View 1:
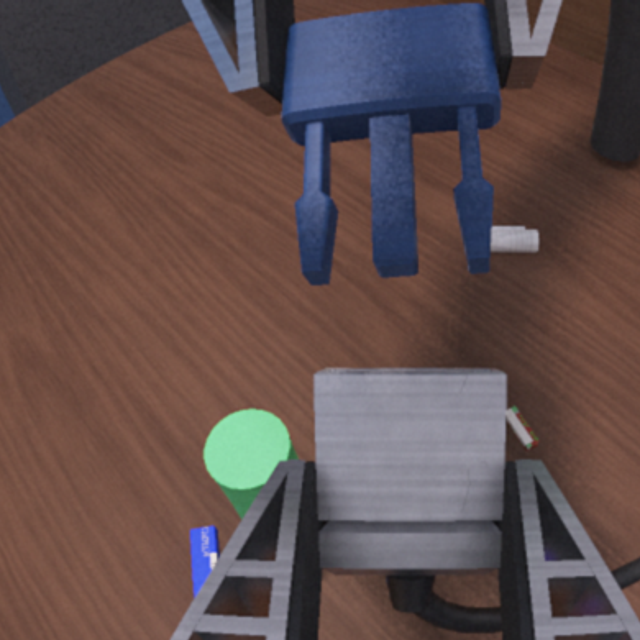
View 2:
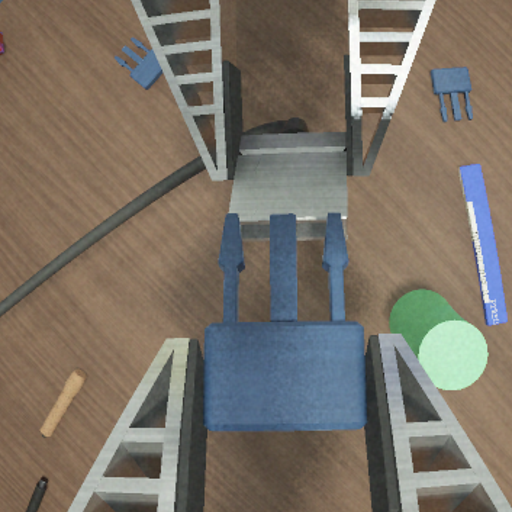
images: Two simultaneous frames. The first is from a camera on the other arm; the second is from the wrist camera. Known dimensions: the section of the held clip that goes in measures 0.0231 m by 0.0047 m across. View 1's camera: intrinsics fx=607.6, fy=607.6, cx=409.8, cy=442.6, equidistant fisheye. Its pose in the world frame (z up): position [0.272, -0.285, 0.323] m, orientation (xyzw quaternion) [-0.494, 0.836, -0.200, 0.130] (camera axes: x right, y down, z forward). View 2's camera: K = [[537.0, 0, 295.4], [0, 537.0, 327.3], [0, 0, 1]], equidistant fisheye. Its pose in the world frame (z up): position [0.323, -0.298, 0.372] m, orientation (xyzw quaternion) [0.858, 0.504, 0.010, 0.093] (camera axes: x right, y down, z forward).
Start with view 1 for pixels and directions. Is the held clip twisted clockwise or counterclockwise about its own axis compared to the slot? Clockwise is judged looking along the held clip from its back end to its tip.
Clockwise
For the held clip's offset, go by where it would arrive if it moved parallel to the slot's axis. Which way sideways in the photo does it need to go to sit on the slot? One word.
right
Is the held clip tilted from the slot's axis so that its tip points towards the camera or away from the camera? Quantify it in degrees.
16° towards
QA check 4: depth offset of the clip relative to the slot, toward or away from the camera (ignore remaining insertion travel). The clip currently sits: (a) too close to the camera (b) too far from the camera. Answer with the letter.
a
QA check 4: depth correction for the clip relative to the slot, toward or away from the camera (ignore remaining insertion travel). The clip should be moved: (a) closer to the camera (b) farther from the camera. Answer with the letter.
b
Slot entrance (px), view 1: [410, 369]
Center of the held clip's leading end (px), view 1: [396, 271]
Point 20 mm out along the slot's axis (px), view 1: [410, 231]
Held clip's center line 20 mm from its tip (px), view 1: [391, 125]
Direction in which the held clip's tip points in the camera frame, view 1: [0.04, 1.00, -0.09]
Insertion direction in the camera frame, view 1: [0.00, 0.98, 0.18]
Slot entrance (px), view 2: [288, 230]
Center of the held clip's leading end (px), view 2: [283, 217]
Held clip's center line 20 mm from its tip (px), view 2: [284, 324]
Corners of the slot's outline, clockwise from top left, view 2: [235, 224], [340, 222], [341, 237], [239, 238]
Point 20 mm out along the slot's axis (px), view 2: [283, 306]
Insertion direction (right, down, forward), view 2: [0.05, -0.88, 0.47]
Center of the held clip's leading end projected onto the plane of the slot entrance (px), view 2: [286, 170]
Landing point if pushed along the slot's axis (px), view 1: [396, 380]
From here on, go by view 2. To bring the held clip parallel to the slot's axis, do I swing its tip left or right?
Right
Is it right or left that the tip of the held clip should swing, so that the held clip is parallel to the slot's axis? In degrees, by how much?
4° right
